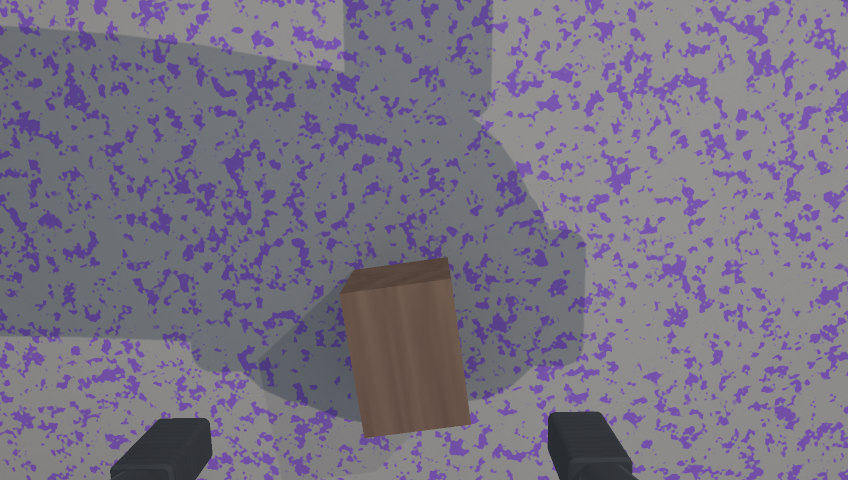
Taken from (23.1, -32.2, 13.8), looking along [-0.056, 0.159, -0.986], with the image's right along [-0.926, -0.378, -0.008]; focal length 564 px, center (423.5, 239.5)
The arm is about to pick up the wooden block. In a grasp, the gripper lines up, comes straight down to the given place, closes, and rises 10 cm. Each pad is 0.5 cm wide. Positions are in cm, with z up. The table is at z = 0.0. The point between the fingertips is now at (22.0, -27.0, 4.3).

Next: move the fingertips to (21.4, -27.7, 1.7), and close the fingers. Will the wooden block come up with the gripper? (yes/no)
yes

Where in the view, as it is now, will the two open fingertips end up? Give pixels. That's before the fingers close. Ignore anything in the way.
(288, 363) and (557, 358)

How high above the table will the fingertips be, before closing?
1.7 cm
